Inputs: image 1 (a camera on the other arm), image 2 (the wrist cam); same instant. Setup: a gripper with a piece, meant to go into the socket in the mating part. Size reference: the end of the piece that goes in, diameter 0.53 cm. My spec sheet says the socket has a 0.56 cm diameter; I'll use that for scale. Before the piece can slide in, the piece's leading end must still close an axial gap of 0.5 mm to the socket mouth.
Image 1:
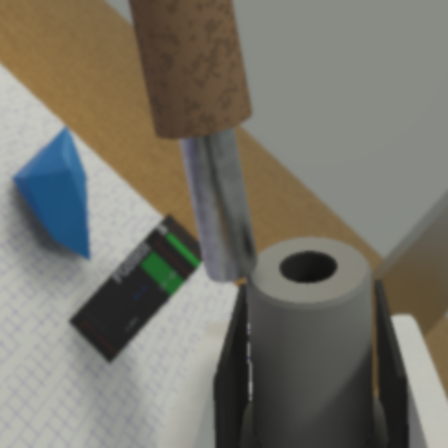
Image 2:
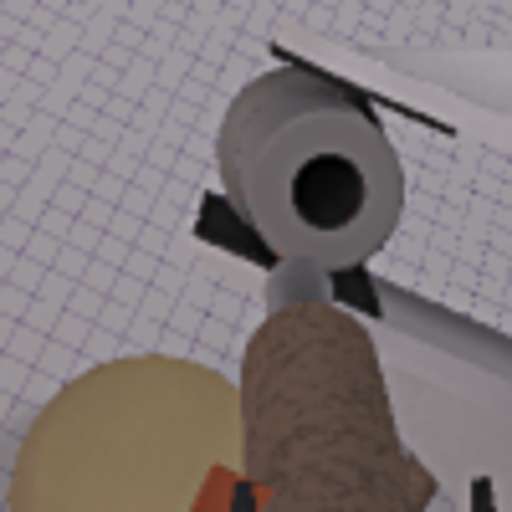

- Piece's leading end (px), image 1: (232, 267)
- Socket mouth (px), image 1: (308, 266)
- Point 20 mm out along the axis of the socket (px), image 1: (301, 73)
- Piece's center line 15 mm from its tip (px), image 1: (205, 124)
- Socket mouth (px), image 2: (328, 191)
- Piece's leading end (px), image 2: (298, 288)
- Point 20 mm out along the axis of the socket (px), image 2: (366, 246)
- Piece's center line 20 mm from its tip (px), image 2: (314, 402)
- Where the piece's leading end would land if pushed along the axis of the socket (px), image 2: (297, 286)
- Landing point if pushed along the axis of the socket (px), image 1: (232, 272)
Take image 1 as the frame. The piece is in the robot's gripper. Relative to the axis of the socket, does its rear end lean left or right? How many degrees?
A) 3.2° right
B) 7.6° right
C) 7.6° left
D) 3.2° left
C
